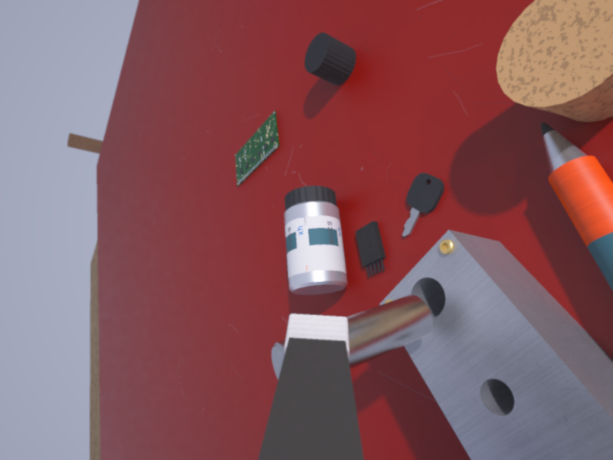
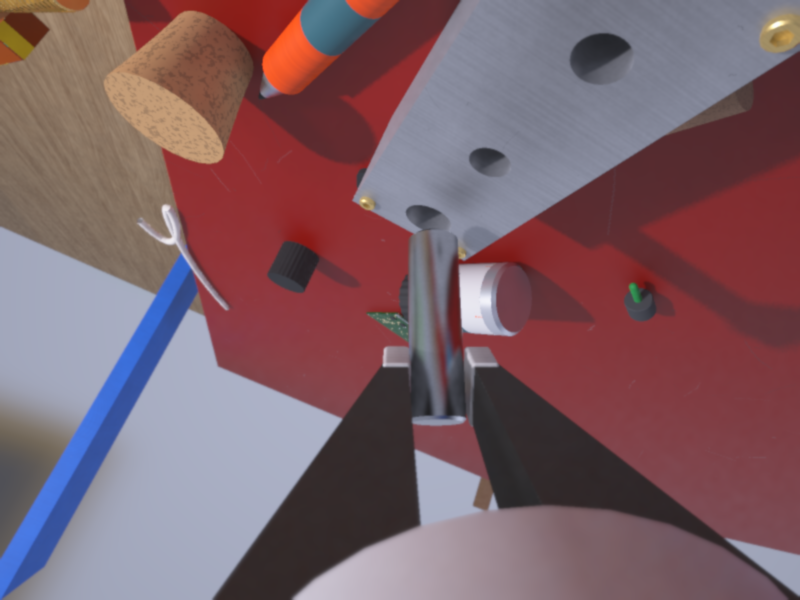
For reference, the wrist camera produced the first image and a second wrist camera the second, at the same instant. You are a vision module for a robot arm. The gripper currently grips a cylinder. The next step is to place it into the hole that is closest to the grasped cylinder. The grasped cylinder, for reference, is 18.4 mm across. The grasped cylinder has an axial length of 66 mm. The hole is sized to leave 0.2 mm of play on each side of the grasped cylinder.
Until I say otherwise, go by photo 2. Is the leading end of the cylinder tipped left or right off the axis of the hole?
left

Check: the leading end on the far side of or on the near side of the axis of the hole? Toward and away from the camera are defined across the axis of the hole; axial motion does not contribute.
near side

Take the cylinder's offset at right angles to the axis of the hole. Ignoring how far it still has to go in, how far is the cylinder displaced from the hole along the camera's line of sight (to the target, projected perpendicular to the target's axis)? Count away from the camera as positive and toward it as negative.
-7 mm

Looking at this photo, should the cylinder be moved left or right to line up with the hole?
It should be moved left.
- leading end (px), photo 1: [418, 314]
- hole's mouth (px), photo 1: [427, 297]
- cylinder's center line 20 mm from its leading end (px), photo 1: [382, 328]
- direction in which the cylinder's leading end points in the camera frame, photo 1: [0.87, -0.19, 0.46]
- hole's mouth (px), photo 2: [428, 219]
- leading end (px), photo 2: [432, 239]
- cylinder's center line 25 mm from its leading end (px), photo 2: [434, 302]
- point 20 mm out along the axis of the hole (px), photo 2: [410, 263]
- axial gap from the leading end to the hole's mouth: 11 mm
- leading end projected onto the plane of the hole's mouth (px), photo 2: [442, 215]
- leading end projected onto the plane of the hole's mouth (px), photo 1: [433, 314]

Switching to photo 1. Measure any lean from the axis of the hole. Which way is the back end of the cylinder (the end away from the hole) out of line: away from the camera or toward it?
Away from the camera
